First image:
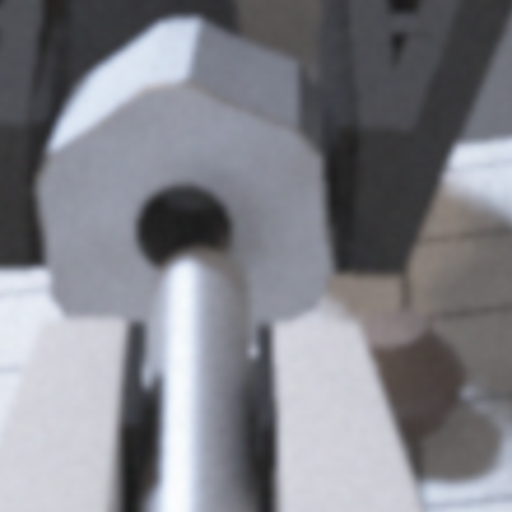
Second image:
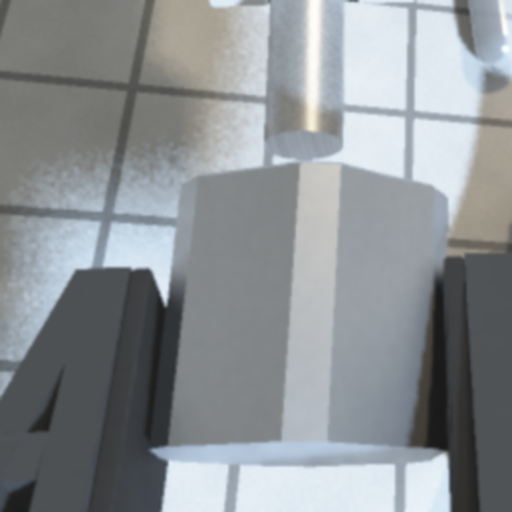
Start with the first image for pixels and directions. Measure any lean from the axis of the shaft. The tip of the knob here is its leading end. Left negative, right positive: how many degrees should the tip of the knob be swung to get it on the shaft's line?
2°
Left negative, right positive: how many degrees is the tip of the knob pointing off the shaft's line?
-2°
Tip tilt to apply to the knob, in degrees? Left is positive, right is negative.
-2°
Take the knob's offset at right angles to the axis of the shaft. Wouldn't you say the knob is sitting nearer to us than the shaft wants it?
Yes
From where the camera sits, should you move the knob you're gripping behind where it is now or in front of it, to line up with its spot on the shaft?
Behind
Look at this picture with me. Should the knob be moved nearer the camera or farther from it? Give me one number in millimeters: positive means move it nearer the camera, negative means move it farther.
-2.5 mm
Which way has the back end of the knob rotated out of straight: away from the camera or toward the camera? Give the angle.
Away from the camera, 2°
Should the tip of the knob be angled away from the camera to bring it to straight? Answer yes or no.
yes
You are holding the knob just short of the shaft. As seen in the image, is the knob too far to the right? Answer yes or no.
No
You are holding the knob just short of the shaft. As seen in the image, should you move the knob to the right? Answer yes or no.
Yes
